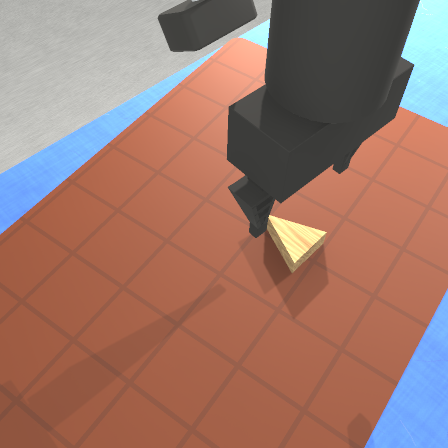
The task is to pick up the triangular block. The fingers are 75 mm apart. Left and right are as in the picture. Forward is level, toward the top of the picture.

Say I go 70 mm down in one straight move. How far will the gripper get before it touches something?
About 60 mm
